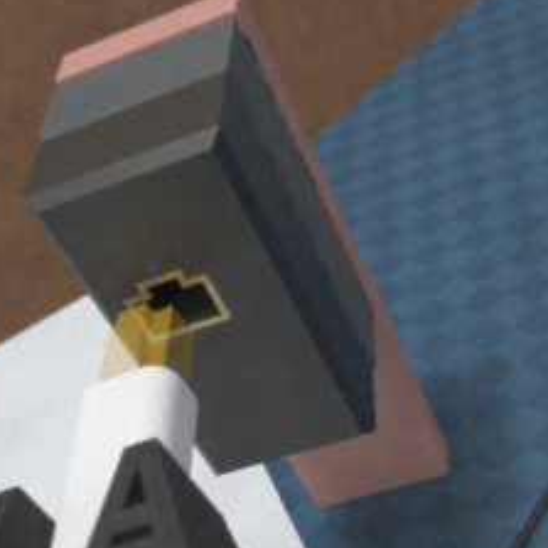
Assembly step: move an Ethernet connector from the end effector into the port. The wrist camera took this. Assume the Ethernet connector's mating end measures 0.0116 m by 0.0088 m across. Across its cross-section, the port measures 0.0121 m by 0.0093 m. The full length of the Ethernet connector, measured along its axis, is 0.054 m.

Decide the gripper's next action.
Tilt the Ethernet connector's tail end 2 deg closer to the camera, pivoting on its tip. Roll it 4 deg clockwise, as seen from its tail end. Shift the Ethernet connector 3.5 mm right and 2.3 mm closer to the camera. Then push it straight in.
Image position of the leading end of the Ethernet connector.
[151, 331]
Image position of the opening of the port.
[178, 309]
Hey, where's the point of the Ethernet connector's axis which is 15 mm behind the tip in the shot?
[141, 399]
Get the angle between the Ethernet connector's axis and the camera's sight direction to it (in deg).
42
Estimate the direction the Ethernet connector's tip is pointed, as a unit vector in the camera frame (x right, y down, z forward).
[-0.02, -0.74, 0.68]
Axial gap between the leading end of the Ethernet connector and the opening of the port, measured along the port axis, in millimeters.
3.7 mm
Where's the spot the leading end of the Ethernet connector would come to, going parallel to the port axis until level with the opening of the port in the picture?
[154, 316]
